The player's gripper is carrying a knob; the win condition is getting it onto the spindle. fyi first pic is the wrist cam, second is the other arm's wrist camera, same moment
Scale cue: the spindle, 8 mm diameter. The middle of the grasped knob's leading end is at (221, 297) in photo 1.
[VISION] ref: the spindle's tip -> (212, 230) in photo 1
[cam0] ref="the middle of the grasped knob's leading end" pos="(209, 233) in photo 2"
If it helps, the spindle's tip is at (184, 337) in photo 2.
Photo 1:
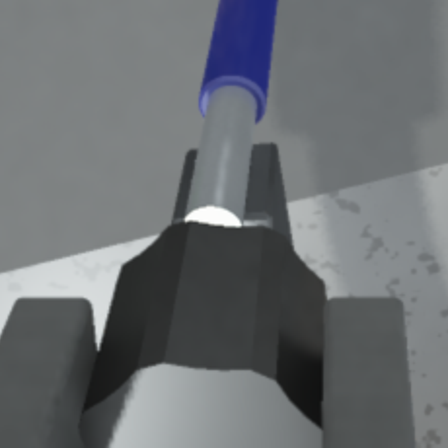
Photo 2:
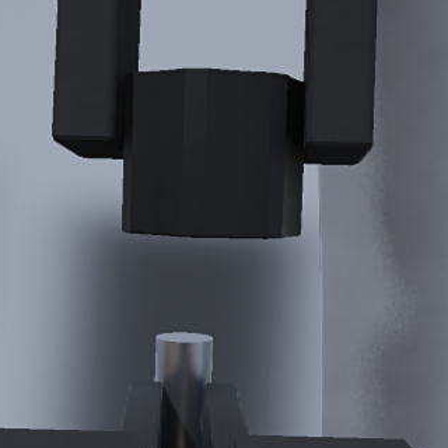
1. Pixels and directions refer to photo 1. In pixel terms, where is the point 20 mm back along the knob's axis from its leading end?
(202, 436)
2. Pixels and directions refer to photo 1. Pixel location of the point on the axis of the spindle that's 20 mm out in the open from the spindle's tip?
(194, 344)
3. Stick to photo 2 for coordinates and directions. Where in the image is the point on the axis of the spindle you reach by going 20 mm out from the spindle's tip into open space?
(188, 195)
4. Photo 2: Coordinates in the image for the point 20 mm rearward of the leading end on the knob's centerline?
(213, 92)
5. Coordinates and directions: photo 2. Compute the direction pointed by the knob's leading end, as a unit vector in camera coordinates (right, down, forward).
[-0.03, 1.00, 0.06]
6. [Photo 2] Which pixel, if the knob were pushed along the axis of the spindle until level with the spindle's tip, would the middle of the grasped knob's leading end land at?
(205, 335)
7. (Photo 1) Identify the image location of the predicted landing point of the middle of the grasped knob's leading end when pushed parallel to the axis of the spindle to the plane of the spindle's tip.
(232, 217)
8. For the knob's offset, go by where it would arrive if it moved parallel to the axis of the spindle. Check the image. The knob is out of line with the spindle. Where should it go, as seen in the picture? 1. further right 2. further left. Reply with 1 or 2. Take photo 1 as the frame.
2
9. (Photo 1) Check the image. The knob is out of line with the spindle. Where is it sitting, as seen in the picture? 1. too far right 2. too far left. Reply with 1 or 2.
1
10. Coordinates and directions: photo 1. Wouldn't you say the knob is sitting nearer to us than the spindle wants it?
Yes
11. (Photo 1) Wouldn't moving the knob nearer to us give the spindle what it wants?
No
